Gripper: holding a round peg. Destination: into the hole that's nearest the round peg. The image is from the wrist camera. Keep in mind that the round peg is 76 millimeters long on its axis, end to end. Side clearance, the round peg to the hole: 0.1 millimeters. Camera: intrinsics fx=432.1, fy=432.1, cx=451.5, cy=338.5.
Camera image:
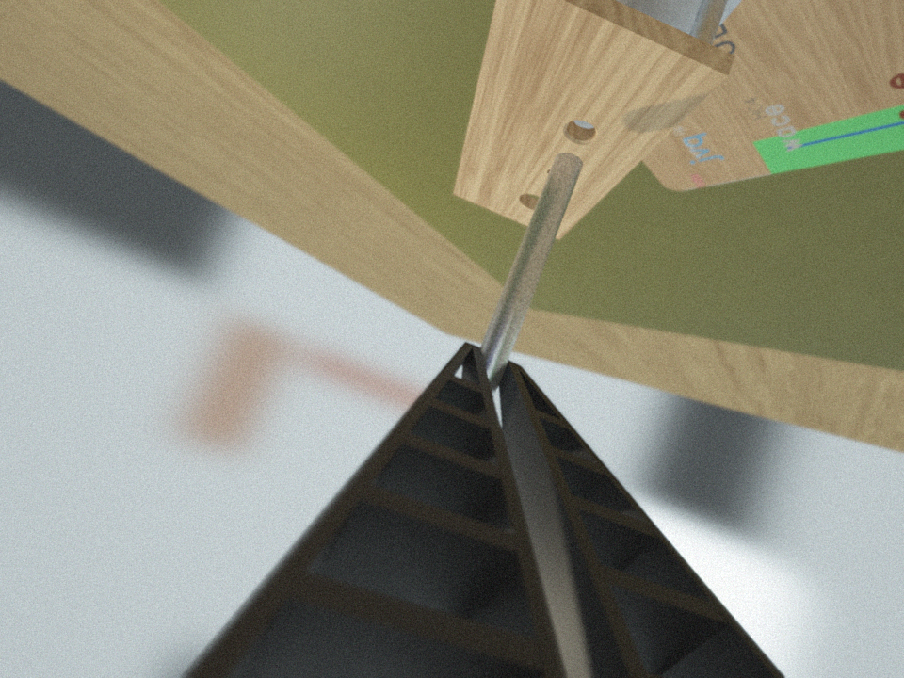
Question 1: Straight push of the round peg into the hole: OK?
Yes. It's lined up and straight, so slide it straight in.
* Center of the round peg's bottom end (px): (568, 162)
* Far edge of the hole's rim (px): (576, 142)
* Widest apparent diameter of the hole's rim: 30 px
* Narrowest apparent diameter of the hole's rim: 20 px
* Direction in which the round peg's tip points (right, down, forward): [0.37, -0.92, 0.13]
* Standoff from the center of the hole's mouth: 8.9 mm
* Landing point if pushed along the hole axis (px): (580, 133)
